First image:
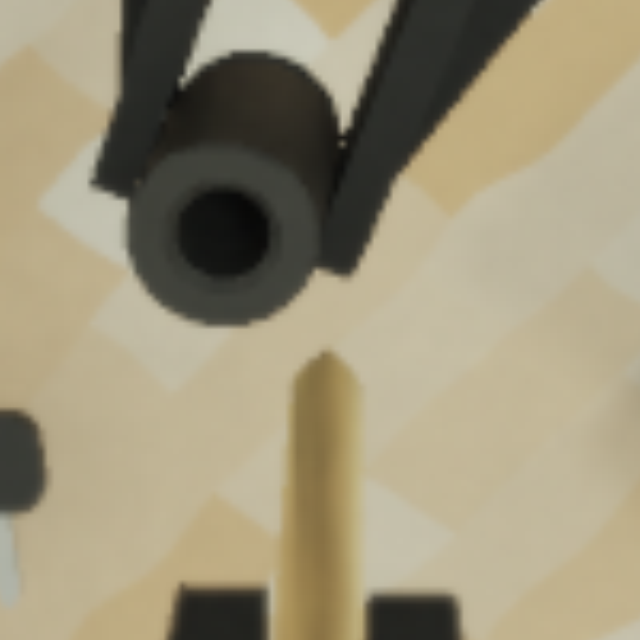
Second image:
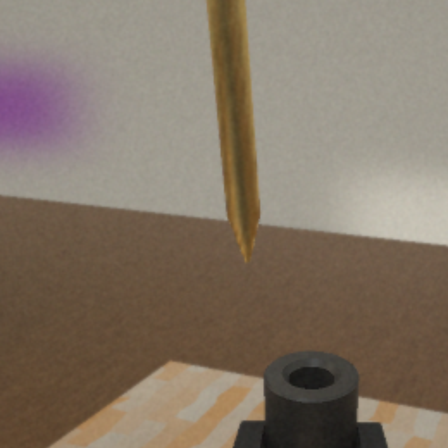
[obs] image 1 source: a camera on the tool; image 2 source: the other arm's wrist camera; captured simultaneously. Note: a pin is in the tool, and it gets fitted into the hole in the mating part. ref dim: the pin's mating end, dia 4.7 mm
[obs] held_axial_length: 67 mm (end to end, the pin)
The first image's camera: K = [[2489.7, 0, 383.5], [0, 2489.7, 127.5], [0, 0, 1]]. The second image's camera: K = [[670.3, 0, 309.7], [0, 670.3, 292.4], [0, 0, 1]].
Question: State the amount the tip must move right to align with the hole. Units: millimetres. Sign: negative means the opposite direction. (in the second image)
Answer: 9
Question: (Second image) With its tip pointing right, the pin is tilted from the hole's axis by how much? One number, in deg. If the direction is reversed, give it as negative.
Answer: 3
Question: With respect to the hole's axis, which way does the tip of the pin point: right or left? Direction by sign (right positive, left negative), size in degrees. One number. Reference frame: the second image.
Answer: 3
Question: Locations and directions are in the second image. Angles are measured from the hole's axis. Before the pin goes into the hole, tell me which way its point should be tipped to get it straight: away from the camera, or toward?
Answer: Toward
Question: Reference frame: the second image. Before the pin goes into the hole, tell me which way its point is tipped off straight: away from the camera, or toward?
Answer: Away
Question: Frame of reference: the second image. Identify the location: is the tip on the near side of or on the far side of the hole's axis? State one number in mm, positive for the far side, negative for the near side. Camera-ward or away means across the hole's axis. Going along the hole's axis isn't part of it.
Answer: -2
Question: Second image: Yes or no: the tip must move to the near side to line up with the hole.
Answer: no
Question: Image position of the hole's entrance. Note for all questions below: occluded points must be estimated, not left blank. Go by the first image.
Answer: (221, 238)
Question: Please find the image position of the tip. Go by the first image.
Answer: (327, 353)
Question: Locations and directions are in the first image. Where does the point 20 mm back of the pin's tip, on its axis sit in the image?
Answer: (322, 472)
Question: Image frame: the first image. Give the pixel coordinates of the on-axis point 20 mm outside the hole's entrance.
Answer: (191, 335)
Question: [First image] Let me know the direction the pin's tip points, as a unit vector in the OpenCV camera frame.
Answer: [-0.01, -0.28, 0.96]
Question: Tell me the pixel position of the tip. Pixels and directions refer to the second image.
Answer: (247, 261)
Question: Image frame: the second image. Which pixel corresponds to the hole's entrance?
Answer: (311, 373)
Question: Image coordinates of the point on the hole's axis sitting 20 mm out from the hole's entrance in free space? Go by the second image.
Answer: (312, 255)
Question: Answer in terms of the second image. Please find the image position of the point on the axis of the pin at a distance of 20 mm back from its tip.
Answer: (235, 120)
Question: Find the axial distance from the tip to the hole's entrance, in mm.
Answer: 20
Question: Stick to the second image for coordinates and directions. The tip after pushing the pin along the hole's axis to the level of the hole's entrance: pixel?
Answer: (251, 379)
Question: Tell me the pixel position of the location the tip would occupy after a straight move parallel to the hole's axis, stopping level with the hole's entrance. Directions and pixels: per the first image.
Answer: (344, 255)
